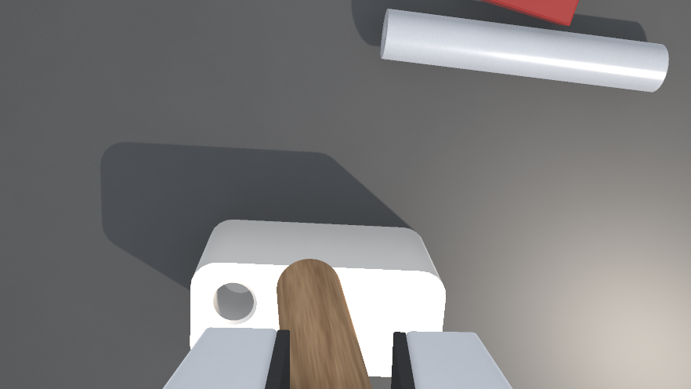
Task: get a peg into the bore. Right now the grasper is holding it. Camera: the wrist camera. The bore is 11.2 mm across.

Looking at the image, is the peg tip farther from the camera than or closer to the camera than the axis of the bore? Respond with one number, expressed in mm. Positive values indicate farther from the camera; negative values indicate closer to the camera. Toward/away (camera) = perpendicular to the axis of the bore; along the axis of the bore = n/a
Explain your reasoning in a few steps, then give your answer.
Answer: Tip at x=308, y=289, bore at x=233, y=303
Gap along the axis ≈ 84.6 mm
Pushed straight in, it lands at x=309, y=171
Its miss has a component of 142.6 px closer to the camera
Scale that way ≈ 3.56 px/mm
Offset = 142.6 / 3.56 = 40.1 mm
=> -40.1

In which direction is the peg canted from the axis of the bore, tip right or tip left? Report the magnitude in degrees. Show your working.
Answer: Tip at x=308, y=289
30 mm back along its center line: x=326, y=383
If it were straight, that would be at x=308, y=383
The difference has a component of 17.9 px right
At about 8.51 px/mm, that's 17.9 / 8.51 = 2.1 mm
Its back end leans asin(2.1 / 30) = 4° that way, so its tip points left
=> left, 4°

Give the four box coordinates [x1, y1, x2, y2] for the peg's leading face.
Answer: [276, 259, 340, 318]

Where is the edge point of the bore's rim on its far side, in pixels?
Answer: x=230, y=321

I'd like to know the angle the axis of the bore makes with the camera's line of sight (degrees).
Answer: 23°

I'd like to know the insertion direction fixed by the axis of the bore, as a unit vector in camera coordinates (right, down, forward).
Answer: [-0.06, -0.29, 0.96]

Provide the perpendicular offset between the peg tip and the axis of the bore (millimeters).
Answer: 42.6 mm
